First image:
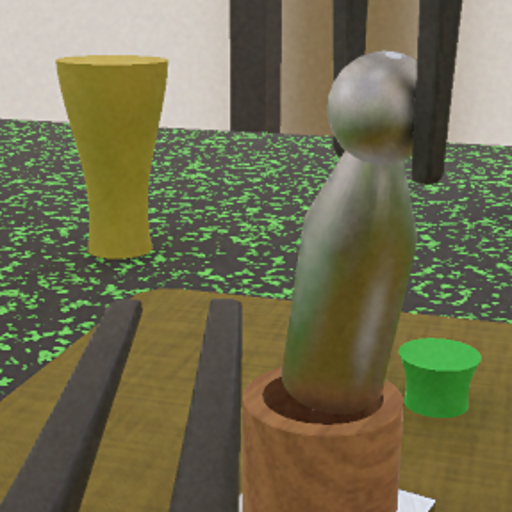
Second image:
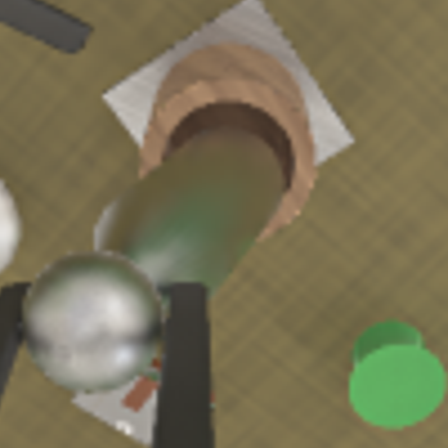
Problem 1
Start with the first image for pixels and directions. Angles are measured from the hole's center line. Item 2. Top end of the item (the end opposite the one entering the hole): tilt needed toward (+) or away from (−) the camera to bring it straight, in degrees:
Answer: -16°
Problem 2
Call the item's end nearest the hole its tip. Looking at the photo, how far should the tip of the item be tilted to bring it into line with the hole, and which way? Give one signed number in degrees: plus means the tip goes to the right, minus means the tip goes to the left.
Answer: 7°
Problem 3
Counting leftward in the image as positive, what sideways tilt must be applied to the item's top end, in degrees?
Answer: 7°
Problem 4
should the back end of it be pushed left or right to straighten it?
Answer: left
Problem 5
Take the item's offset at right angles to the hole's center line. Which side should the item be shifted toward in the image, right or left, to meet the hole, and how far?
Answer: Left, 2.2 mm
